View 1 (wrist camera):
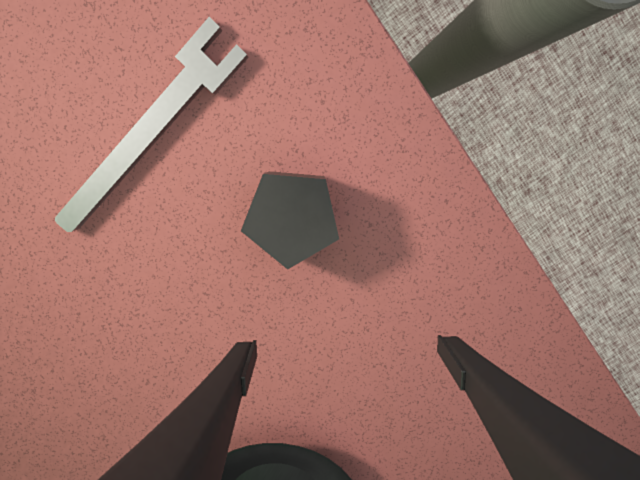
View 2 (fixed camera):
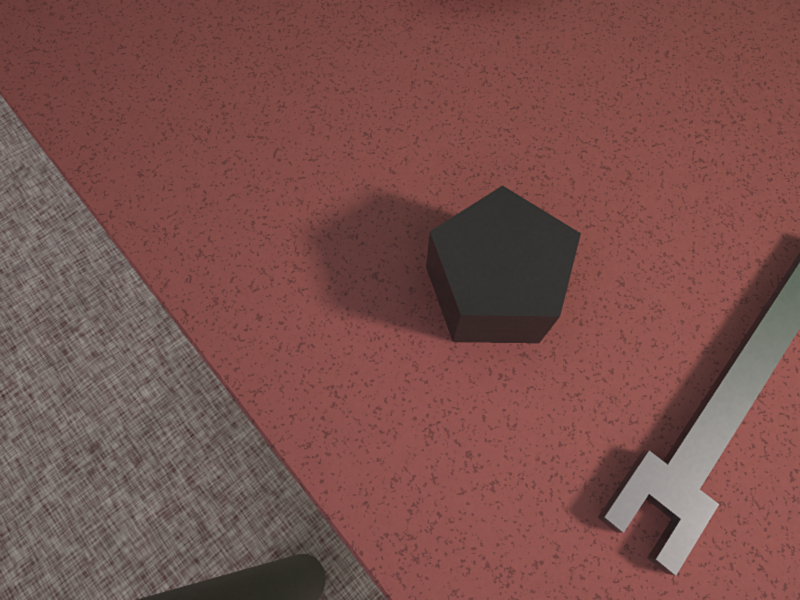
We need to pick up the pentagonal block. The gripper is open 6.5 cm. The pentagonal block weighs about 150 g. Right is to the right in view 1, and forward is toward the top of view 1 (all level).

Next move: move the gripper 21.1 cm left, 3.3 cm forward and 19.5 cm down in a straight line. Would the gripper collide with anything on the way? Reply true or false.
false
